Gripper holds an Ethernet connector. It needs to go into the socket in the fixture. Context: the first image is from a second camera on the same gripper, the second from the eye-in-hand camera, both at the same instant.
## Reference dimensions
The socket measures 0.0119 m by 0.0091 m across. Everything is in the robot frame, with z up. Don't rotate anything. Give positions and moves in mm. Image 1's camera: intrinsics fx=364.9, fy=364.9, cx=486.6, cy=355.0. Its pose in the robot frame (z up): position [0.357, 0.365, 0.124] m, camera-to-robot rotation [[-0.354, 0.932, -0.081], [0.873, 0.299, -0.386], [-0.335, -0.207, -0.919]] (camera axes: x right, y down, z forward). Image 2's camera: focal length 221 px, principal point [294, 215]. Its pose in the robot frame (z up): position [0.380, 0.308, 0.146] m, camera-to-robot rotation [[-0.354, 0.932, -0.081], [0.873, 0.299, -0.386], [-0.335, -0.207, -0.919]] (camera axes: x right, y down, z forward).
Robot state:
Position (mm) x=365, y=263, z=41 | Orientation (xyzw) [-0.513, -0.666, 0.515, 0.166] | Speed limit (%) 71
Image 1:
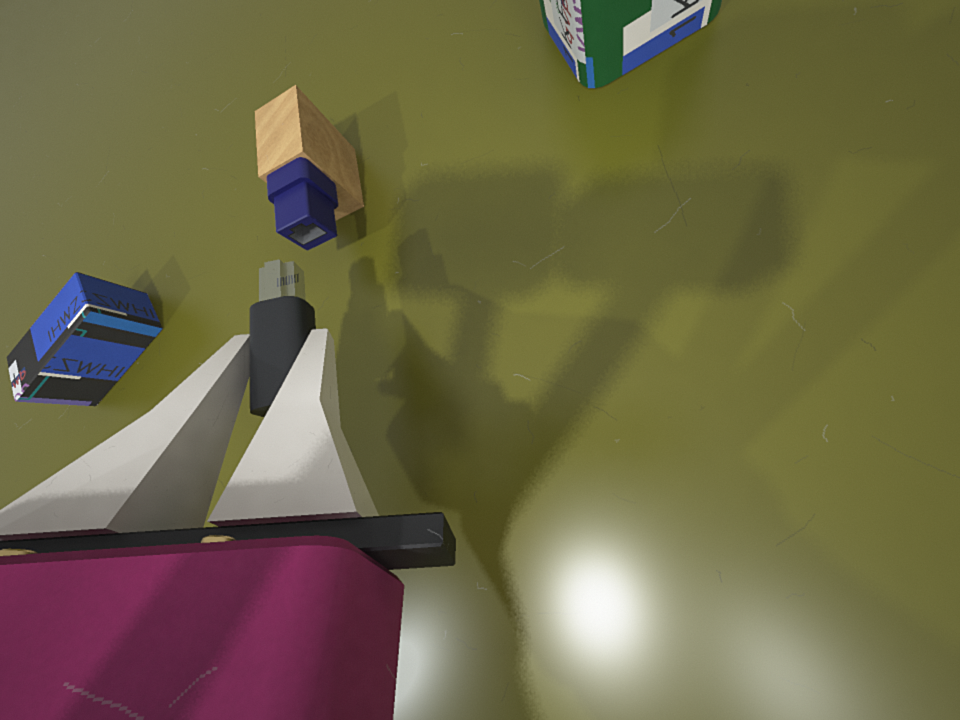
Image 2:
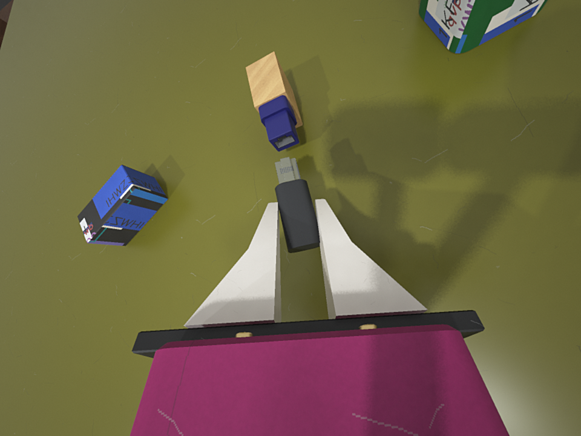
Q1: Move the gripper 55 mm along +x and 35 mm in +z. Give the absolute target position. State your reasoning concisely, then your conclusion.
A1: Now at x=365, y=263, z=41
Move by x=55, y=0, z=35
x: 365 + 55 = 420
y: 263 + 0 = 263
z: 41 + 35 = 76
Answer: x=420, y=263, z=76

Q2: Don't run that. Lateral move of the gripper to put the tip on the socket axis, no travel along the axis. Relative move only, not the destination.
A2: x=1, y=-1, z=-15
